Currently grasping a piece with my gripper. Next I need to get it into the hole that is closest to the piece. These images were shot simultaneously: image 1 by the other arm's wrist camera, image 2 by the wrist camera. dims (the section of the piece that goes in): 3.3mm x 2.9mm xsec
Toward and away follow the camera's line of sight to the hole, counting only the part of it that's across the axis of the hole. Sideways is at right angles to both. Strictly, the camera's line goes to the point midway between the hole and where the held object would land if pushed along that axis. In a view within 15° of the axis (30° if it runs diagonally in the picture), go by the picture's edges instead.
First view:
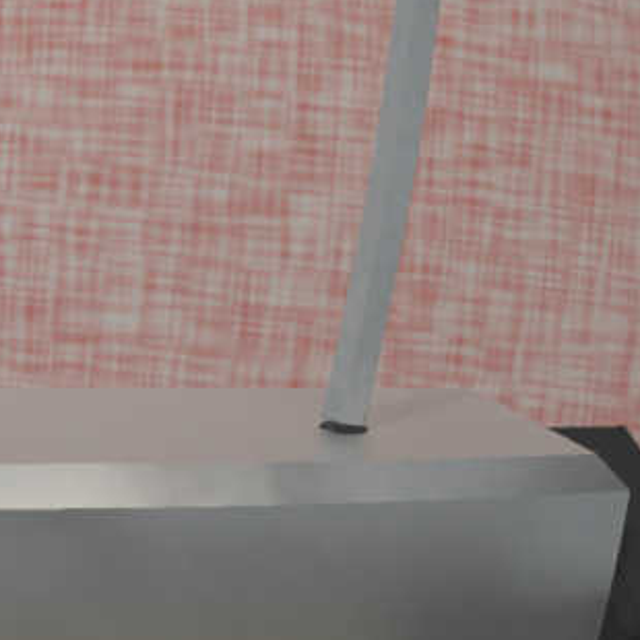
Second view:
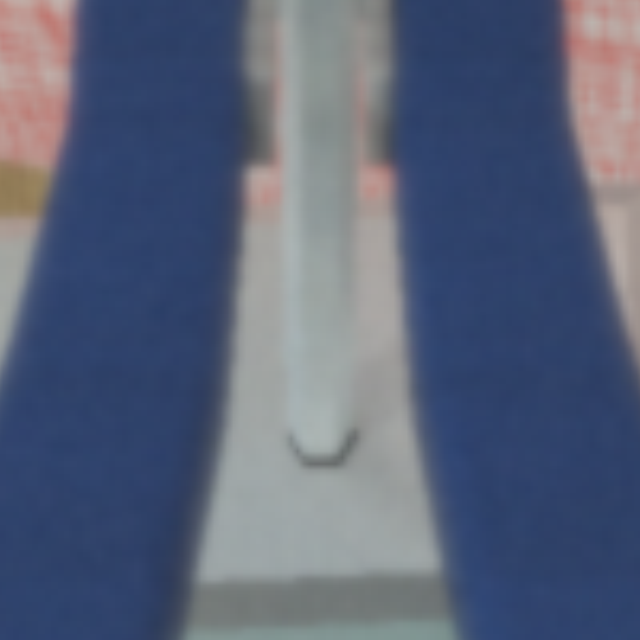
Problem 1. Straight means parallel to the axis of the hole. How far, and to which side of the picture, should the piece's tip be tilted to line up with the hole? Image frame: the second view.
8° to the right
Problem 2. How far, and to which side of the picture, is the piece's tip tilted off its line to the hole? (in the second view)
8° to the left
